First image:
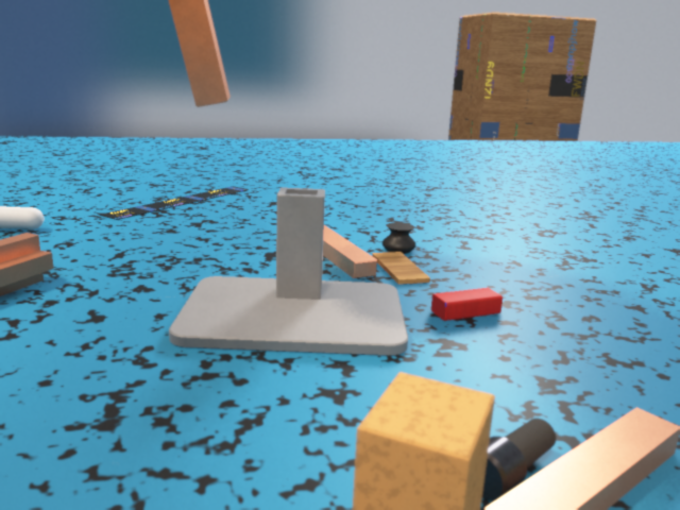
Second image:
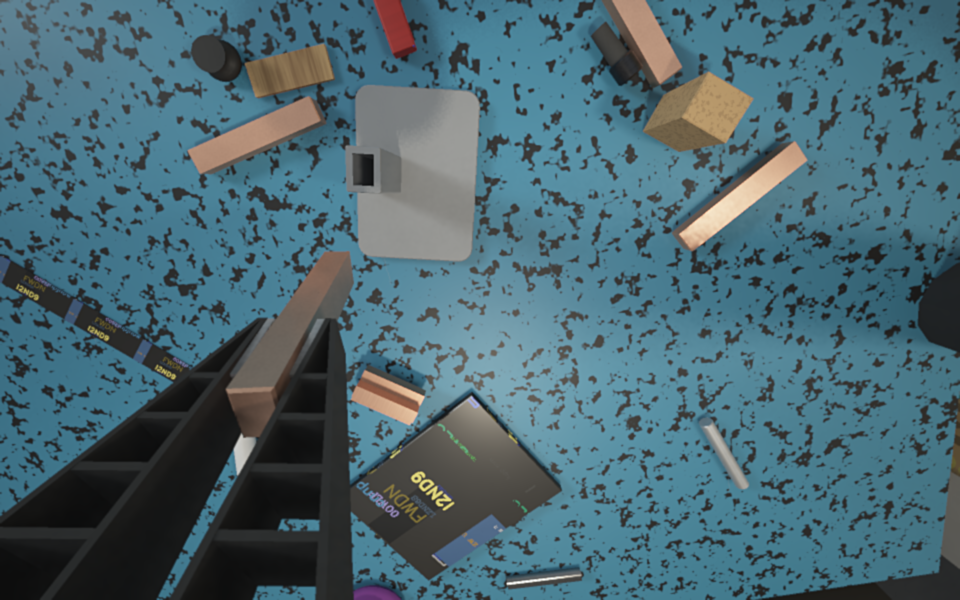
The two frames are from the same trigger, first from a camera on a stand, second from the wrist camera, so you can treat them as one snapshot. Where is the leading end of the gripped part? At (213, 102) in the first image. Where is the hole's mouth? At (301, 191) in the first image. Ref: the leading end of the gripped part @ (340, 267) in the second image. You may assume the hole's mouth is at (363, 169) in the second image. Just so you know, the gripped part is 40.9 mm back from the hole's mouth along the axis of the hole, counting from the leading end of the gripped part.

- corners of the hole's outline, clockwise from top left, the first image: (286, 189), (317, 190), (317, 194), (284, 193)
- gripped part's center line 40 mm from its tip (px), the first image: (191, 12)
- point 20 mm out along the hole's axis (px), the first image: (302, 151)
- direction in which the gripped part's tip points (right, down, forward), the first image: [0.16, 0.90, 0.40]
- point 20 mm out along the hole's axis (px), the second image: (350, 167)
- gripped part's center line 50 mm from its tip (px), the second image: (304, 330)
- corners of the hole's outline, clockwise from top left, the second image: (352, 153), (373, 154), (374, 186), (352, 185)
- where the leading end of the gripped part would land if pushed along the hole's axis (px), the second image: (366, 252)
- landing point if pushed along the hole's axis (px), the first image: (215, 188)
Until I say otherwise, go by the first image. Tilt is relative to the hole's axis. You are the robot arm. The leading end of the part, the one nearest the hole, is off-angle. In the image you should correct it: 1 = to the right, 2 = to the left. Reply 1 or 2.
2
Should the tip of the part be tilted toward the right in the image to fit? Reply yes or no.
no
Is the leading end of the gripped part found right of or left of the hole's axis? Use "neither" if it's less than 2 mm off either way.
left
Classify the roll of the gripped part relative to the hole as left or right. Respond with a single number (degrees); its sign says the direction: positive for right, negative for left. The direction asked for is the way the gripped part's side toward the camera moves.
3
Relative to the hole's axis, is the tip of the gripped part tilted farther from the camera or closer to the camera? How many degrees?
farther, 5 degrees
